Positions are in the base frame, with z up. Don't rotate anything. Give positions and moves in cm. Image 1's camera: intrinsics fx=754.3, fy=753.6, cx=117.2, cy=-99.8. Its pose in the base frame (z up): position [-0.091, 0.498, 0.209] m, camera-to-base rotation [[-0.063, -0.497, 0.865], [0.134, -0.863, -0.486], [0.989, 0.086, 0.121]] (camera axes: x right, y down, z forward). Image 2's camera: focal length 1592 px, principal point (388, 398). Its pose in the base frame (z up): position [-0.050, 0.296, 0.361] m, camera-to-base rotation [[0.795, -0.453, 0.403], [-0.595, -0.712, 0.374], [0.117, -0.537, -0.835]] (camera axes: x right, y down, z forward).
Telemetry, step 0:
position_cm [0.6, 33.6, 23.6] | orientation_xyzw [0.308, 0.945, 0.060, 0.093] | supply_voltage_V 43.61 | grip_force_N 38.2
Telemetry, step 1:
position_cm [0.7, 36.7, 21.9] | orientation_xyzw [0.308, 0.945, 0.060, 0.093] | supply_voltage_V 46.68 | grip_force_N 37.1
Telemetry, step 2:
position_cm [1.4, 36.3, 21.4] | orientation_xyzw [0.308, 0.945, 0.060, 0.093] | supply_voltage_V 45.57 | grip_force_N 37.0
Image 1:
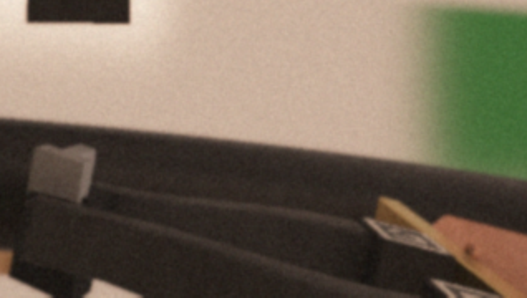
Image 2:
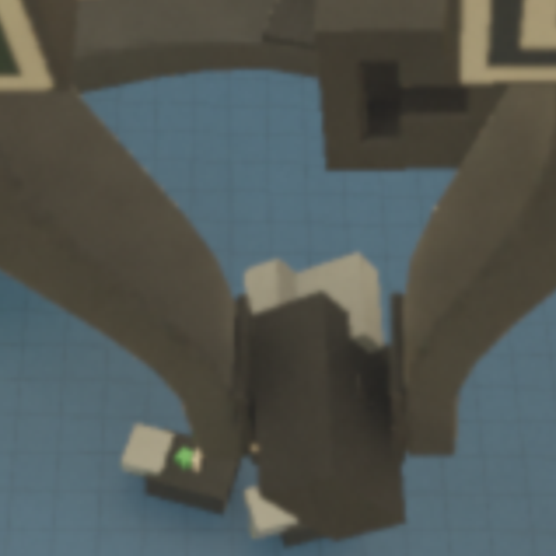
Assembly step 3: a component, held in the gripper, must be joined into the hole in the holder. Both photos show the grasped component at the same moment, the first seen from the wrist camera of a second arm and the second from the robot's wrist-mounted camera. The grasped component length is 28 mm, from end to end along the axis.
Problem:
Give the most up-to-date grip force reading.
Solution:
37.0 N
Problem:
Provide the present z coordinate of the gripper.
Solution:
21.4 cm
